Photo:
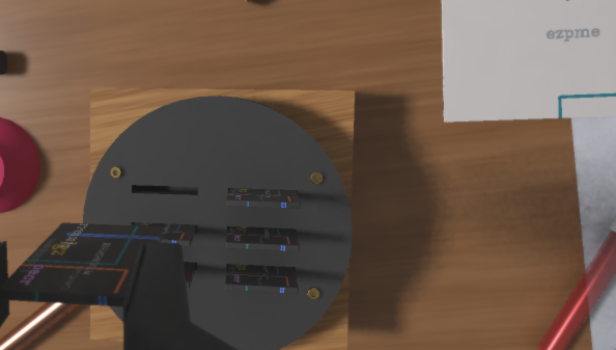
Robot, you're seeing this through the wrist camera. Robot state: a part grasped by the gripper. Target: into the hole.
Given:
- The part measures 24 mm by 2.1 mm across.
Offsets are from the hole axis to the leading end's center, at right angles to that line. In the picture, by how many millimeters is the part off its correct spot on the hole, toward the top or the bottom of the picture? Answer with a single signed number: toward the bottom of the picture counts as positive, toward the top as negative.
-4.3 mm
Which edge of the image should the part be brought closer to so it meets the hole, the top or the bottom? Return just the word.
bottom
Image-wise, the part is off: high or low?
High
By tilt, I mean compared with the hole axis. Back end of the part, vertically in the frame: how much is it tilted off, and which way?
7°, down
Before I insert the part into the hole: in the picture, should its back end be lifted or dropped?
Lifted
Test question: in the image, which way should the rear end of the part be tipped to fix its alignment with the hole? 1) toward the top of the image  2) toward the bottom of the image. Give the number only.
1
